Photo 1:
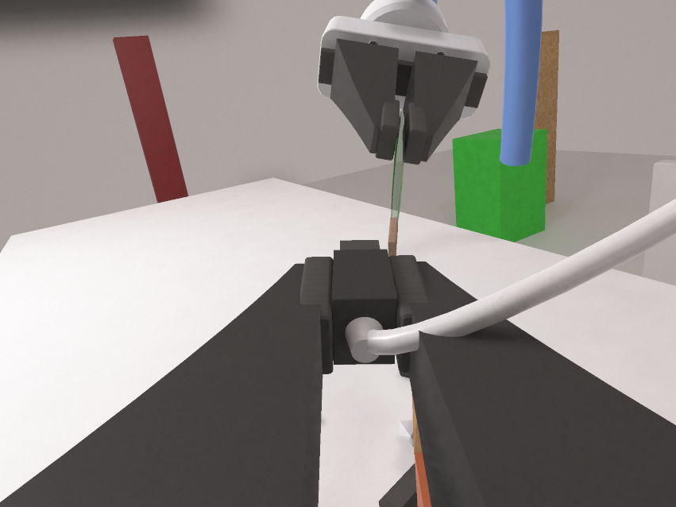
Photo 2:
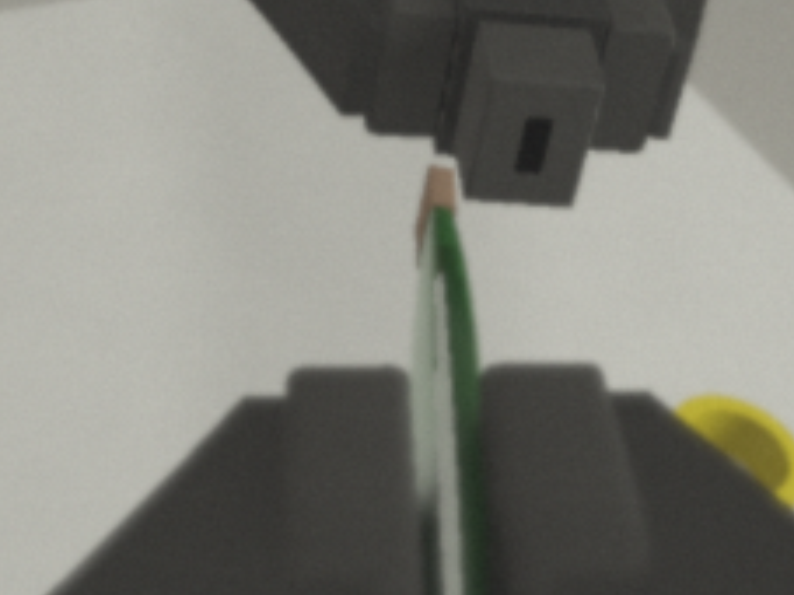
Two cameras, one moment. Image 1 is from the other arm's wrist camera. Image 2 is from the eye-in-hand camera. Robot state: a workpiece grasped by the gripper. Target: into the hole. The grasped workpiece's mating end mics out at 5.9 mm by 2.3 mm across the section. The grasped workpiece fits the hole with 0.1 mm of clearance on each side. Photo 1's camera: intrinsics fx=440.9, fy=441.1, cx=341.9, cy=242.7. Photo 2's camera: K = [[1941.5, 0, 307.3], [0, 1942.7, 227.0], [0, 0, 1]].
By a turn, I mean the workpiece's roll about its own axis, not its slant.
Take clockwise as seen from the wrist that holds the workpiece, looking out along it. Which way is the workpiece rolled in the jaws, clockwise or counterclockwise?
clockwise
